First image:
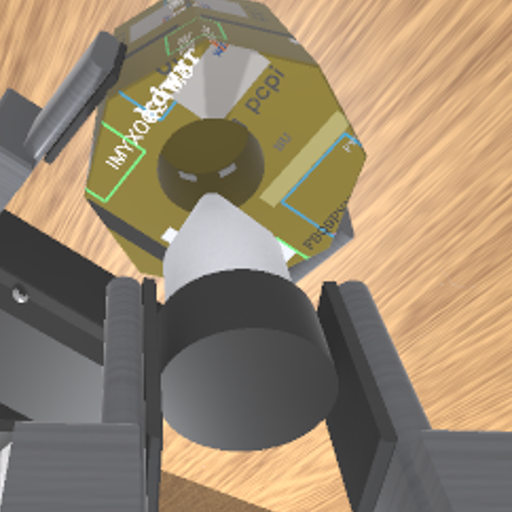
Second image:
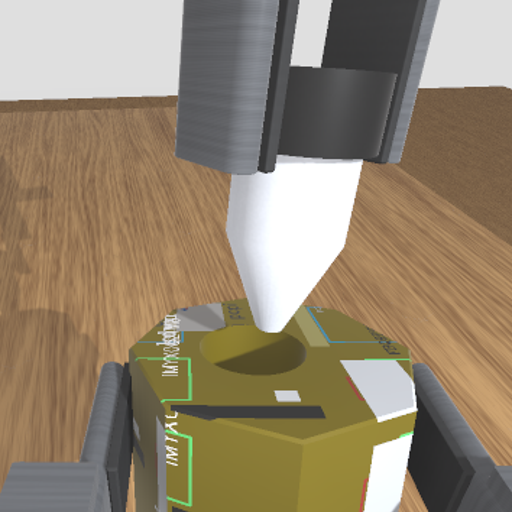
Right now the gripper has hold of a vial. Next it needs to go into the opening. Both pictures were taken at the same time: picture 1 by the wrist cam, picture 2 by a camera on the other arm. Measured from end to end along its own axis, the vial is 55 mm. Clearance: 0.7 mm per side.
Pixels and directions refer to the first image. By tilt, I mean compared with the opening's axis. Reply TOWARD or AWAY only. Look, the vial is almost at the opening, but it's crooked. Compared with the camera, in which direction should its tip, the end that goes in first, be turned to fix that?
AWAY
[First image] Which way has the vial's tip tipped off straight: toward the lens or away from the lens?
Toward the lens, by 6.2°.
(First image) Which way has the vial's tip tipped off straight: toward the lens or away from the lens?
Toward the lens, by 6.2°.
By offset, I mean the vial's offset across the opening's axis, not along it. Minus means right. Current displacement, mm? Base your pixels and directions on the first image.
2 mm
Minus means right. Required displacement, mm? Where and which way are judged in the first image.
-2 mm
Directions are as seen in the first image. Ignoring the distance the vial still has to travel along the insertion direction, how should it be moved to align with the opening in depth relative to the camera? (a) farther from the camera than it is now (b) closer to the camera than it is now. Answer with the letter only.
b
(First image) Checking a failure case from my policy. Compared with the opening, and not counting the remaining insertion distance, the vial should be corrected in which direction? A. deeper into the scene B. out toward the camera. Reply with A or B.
B
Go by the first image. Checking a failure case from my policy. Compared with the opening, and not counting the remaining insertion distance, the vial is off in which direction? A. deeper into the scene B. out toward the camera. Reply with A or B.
A
